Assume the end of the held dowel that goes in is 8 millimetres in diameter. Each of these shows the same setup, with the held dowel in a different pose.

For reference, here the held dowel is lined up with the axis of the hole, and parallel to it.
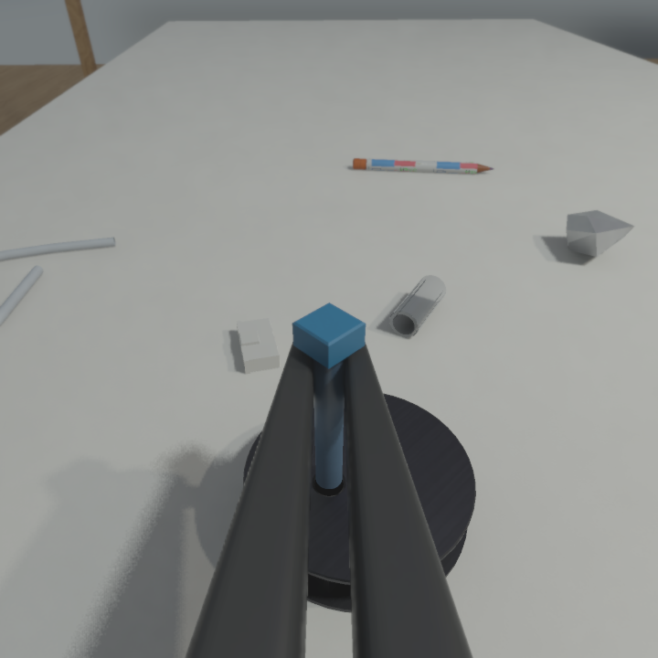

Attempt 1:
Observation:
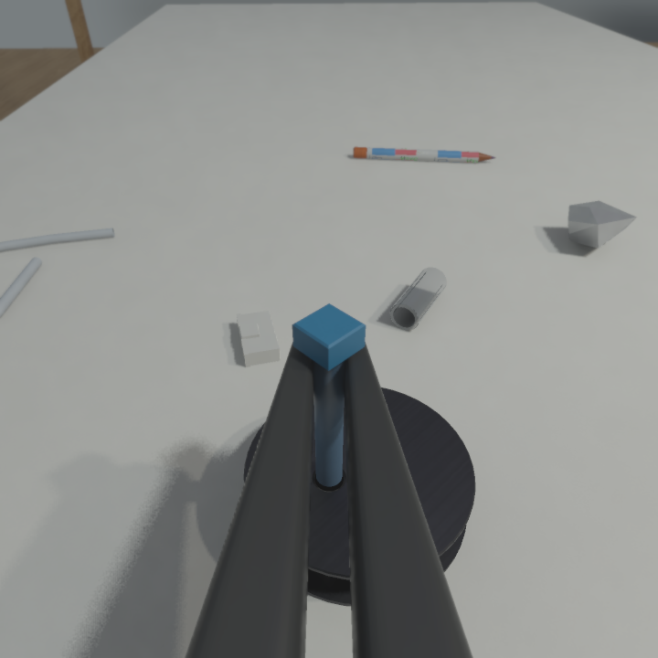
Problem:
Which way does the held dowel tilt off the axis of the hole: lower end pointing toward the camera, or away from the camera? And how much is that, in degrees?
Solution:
0 deg
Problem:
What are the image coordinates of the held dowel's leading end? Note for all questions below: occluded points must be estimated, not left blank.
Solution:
[329, 476]
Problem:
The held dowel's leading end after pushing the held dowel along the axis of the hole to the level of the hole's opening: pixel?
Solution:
[329, 477]

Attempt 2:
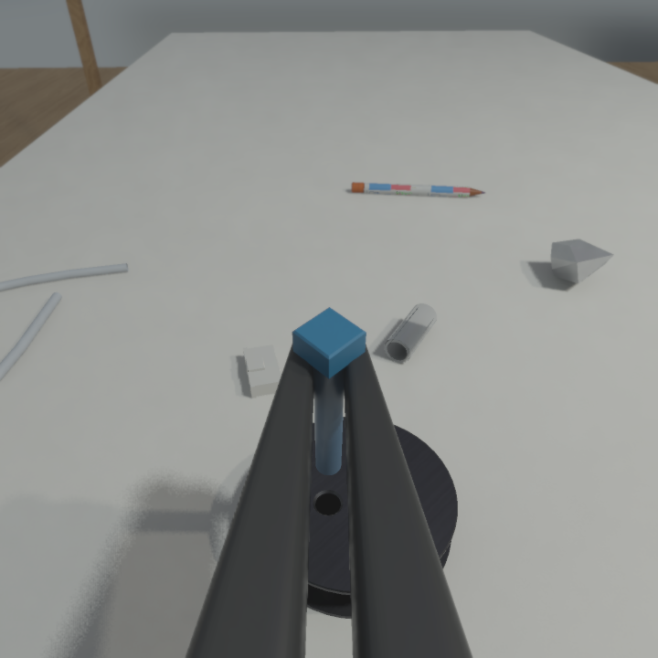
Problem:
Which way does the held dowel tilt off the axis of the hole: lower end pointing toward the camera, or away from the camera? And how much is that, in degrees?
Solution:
away, 8 deg
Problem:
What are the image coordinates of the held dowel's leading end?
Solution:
[328, 464]
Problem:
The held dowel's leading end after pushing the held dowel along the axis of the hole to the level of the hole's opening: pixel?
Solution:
[328, 510]

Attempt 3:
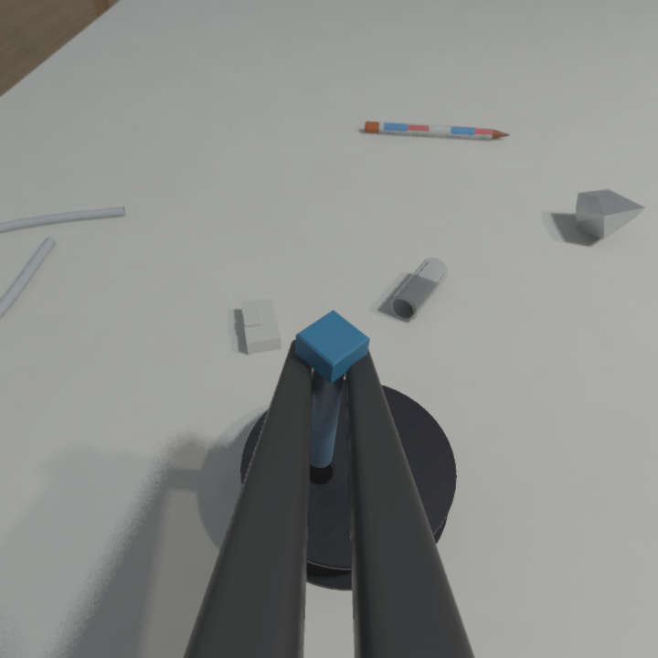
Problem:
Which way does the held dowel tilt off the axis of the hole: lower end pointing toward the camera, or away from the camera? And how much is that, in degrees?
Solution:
away, 5 deg
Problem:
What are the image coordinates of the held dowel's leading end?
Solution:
[319, 457]
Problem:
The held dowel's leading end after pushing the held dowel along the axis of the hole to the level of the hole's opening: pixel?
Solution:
[319, 472]

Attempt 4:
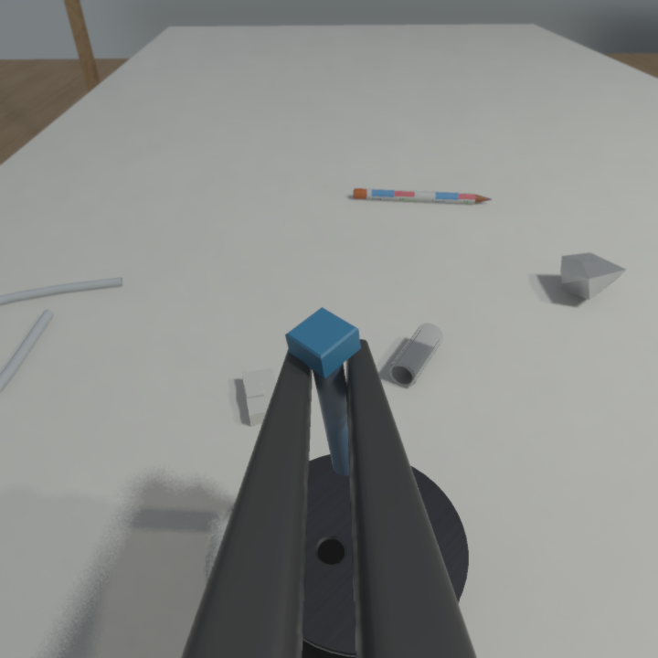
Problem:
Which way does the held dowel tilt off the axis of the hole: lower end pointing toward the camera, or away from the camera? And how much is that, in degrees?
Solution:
away, 7 deg
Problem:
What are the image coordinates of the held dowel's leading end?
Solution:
[345, 465]
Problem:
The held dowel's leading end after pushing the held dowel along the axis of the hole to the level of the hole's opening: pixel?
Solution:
[343, 516]
